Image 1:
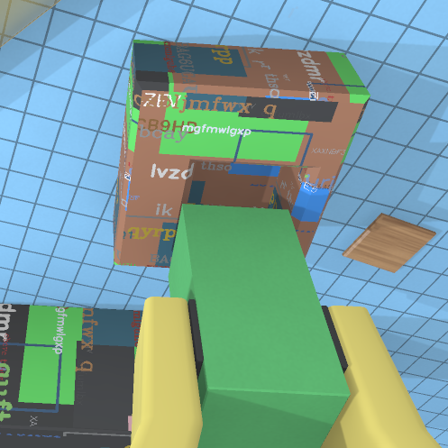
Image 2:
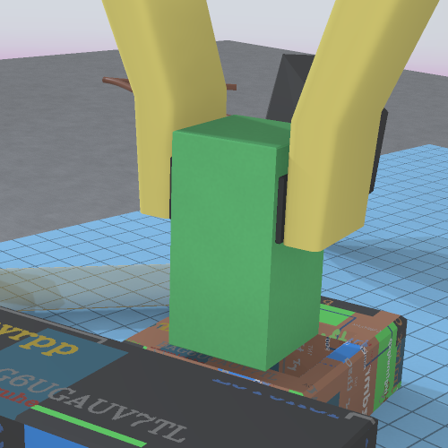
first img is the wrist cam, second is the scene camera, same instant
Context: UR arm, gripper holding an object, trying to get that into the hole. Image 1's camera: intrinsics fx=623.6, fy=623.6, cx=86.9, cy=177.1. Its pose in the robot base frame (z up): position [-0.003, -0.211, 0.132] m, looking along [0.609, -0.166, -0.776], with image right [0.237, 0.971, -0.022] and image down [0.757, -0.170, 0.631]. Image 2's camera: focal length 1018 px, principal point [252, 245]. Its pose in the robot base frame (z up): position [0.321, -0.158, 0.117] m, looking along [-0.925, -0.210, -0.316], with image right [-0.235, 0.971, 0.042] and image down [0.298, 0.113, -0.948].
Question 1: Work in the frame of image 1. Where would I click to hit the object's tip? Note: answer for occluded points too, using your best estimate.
[225, 243]

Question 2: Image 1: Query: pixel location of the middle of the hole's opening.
[241, 211]

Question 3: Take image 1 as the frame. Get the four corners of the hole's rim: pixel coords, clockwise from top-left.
[197, 166], [309, 173], [281, 252], [180, 246]

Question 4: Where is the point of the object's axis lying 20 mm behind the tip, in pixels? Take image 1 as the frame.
[238, 307]

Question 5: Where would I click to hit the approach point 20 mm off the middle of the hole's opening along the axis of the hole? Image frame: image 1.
[257, 273]

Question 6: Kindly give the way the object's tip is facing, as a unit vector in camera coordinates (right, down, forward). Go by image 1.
[0.03, -0.63, 0.78]

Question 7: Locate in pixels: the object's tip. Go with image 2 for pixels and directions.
[244, 339]

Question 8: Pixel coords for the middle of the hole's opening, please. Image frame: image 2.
[273, 338]

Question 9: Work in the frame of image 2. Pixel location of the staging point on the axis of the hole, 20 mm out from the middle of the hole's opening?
[277, 258]

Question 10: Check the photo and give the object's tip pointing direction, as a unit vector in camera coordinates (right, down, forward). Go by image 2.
[-0.04, 0.95, 0.31]

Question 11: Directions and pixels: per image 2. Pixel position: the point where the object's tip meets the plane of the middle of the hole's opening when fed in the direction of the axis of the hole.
[244, 348]

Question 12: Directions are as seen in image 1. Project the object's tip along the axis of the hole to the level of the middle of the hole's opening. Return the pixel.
[223, 237]

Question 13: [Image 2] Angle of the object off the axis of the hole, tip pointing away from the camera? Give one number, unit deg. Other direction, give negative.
0

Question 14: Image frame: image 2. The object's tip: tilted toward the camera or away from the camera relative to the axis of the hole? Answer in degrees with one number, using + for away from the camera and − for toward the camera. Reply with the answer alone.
0

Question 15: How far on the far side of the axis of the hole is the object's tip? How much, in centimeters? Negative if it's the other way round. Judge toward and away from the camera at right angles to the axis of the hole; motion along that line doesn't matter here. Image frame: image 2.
-0.65

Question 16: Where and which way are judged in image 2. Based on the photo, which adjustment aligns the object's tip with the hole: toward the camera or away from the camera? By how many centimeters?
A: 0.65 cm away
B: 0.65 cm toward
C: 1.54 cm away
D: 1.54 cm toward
A
